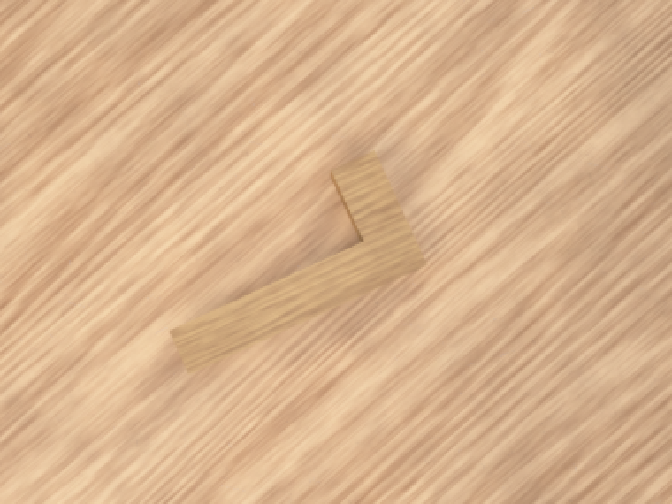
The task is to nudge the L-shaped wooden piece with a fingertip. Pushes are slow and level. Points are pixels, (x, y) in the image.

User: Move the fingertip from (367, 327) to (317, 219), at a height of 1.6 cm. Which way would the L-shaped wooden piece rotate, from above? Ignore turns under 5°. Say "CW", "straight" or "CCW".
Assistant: CCW
